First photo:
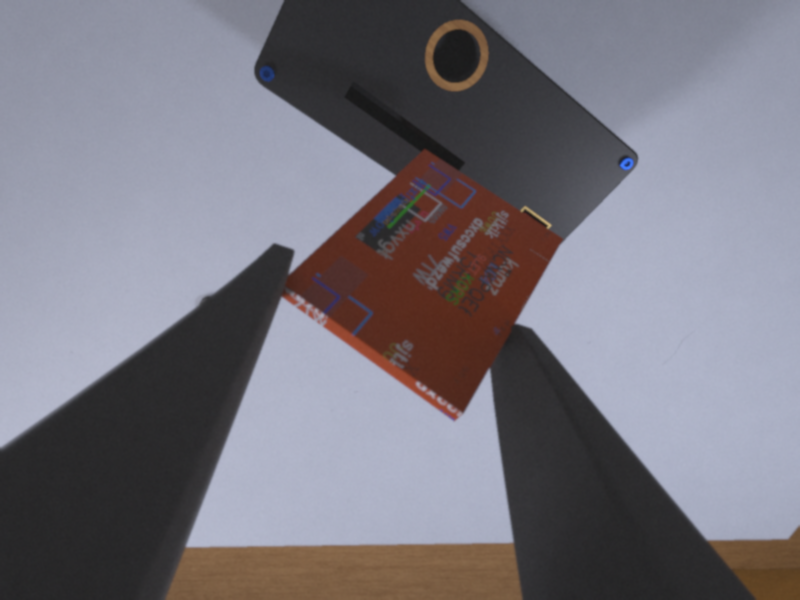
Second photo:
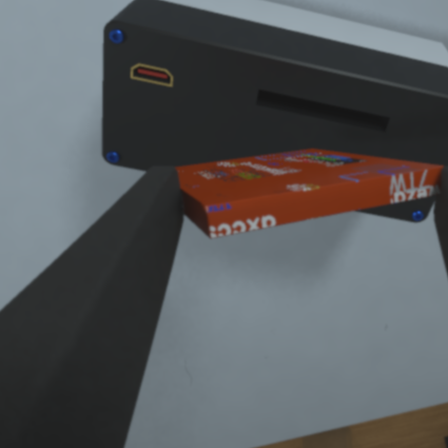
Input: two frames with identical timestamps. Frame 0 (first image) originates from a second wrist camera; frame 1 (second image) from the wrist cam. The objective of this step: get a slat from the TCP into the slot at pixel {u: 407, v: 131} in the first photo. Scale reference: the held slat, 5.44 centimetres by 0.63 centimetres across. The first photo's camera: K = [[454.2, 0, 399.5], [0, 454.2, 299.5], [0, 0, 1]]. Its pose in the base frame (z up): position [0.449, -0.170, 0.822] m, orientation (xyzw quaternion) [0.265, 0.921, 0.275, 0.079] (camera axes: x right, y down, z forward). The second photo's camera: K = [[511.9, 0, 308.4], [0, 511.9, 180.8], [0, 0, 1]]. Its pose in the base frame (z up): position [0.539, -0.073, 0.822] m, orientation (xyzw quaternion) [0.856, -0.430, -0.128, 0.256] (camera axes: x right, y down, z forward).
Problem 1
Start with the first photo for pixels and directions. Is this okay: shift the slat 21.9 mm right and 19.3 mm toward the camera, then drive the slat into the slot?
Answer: No. That move goes the wrong way. Swing the slat's rear end 35° right and 4° toward the camera, pivoting on its leading end. Roll it 13° clockwise, as seen from its rear end. Shift the slat 21.9 mm left and 19.3 mm toward the camera. Then slide it straight in.

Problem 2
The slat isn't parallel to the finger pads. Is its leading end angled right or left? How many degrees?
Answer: 24° right
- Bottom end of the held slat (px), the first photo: (489, 199)
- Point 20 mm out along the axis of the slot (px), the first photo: (407, 144)
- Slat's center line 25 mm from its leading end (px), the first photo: (454, 242)
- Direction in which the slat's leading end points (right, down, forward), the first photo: [0.52, -0.64, 0.56]
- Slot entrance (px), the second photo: (323, 111)
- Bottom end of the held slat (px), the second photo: (239, 168)
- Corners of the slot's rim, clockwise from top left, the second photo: (258, 89), (390, 117), (385, 132), (255, 104)
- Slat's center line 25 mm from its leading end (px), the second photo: (263, 175)
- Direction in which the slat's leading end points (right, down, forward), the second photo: [-0.41, -0.11, 0.91]
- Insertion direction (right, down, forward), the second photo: [0.00, -0.55, 0.84]
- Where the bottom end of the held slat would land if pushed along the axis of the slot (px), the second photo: (251, 109)
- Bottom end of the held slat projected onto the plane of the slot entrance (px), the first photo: (471, 159)

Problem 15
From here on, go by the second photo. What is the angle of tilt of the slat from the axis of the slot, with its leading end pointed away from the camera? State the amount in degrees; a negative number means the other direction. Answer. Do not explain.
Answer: +28

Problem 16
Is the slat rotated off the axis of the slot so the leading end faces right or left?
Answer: Left

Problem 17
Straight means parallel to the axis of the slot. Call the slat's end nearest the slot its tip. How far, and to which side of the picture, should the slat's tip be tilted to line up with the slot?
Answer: 21° to the right
